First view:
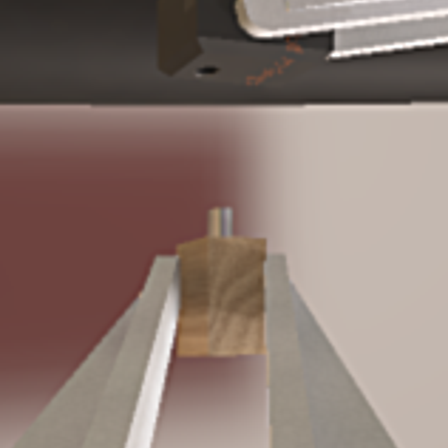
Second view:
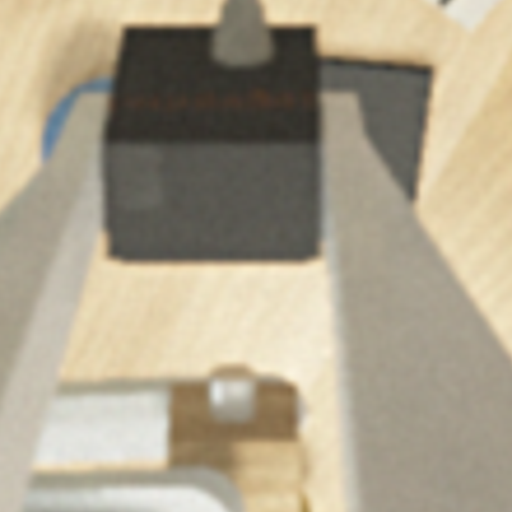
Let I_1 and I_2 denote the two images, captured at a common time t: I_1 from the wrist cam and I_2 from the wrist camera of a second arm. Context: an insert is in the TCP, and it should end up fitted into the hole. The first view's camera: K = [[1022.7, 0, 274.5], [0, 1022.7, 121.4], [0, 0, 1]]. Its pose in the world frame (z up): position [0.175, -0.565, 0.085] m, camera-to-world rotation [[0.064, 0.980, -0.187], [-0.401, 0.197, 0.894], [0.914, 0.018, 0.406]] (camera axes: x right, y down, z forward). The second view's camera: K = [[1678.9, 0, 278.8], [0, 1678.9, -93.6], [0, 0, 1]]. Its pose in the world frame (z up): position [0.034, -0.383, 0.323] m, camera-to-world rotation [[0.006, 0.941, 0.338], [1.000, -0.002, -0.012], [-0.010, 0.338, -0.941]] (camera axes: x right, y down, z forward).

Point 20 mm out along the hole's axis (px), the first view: x=208, y=175
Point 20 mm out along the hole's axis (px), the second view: x=245, y=319
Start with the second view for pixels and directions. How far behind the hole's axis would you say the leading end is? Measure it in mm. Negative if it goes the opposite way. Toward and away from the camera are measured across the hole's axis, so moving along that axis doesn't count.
-1.6
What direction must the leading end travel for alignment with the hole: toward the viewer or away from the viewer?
Away
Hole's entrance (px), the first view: x=207, y=71
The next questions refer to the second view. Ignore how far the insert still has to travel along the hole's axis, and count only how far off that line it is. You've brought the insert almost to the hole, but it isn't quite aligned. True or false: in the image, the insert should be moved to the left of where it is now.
False
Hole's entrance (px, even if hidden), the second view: x=243, y=175
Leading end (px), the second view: x=232, y=372
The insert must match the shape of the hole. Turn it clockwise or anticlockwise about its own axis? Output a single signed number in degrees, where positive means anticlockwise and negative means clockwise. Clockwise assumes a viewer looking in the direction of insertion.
0
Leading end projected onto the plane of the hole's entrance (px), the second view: x=230, y=182
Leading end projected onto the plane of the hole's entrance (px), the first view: x=218, y=70
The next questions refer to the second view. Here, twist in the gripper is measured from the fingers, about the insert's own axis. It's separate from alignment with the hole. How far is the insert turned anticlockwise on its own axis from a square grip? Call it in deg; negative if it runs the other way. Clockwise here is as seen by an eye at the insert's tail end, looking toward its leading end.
-24
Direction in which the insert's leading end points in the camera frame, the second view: [0.00, -0.92, -0.38]
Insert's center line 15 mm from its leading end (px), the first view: x=221, y=293
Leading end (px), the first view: x=220, y=210
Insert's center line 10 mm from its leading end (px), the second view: x=233, y=439
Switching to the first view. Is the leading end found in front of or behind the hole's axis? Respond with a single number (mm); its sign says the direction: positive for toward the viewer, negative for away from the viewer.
+0.8
